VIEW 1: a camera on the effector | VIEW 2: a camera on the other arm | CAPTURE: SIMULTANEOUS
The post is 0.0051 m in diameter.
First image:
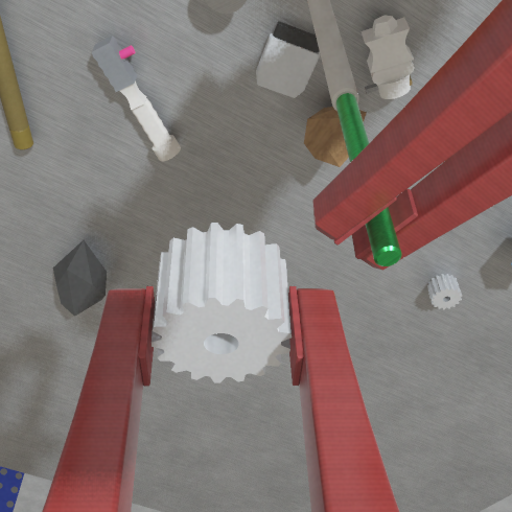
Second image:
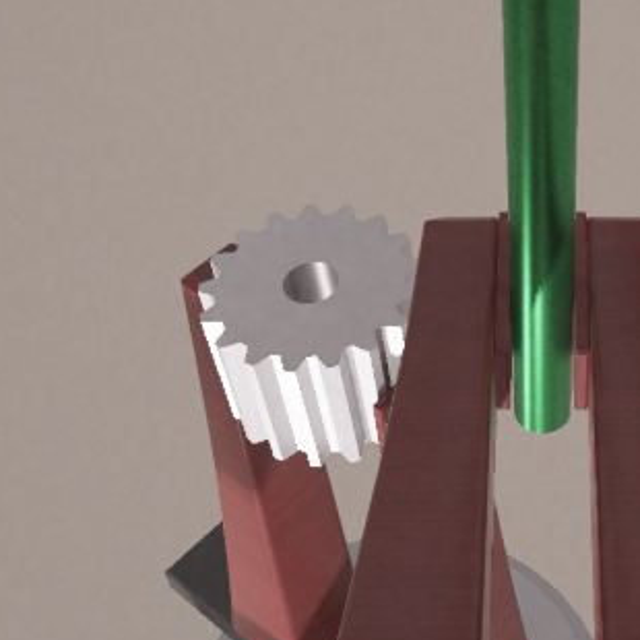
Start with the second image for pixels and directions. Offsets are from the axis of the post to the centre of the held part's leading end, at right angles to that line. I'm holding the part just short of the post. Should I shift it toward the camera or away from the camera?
I should shift it toward the camera.
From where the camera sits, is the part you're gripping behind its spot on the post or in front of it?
Behind
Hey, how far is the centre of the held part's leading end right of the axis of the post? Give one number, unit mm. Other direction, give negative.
-20.6
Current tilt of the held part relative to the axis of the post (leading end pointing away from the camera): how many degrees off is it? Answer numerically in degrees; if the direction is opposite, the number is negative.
-2.1
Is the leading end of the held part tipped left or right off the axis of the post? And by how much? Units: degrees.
1.2° left
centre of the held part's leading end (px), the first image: [222, 270]
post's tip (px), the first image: [388, 258]
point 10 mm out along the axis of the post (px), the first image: [398, 297]
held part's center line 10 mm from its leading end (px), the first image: [221, 312]
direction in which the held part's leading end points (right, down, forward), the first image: [0.00, -0.77, 0.64]
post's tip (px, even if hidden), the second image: [542, 413]
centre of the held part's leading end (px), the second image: [310, 282]
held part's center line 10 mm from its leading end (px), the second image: [325, 342]
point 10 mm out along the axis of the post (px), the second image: [542, 477]
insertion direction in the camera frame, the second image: [0.00, -0.72, -0.70]
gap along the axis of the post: 2.9 mm
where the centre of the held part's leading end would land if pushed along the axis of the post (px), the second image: [306, 262]
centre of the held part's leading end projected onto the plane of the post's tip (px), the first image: [222, 259]
